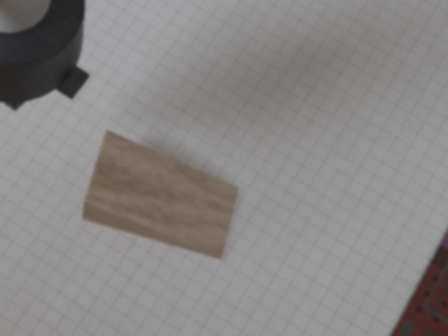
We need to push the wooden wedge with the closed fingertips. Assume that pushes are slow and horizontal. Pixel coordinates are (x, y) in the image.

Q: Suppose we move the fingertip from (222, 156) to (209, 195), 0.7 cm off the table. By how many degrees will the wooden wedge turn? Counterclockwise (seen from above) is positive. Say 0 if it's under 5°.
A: -16
